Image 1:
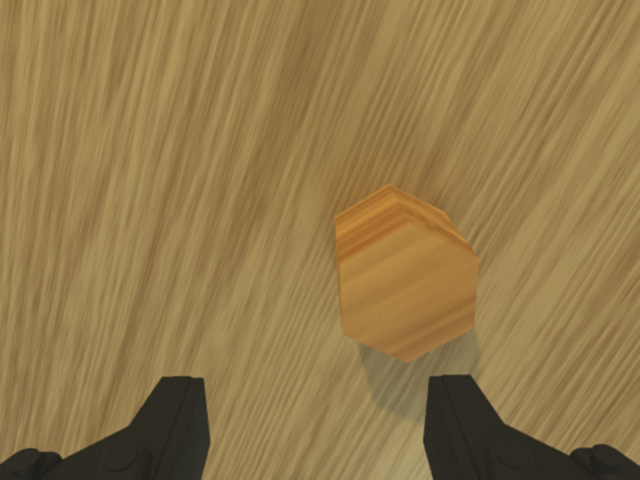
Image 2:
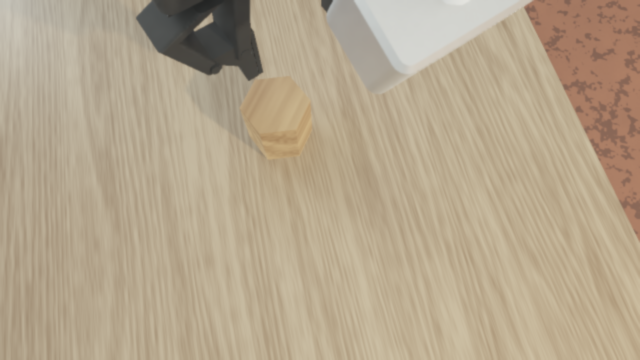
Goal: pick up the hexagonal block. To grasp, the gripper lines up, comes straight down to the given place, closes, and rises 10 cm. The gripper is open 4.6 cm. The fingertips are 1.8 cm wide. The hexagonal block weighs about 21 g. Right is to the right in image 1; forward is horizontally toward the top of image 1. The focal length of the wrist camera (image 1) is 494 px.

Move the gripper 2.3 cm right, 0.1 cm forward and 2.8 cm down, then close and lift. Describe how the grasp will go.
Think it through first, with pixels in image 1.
Open fingertips: (314, 333) and (488, 333)
Their height above the table: 3.1 cm
Way in: clear.
The fingers overlap it by 0.5 cm from their tips.
Width at the pads: 3.2 cm
Once gripped, the pads press on it head-on.
Weight: about 21 g
Center of mass: (397, 267), 1.1 cm horizontally from the middle of where it's gripped
The pads can hold that.
Answer: It's held firmly, and lifts cleanly.
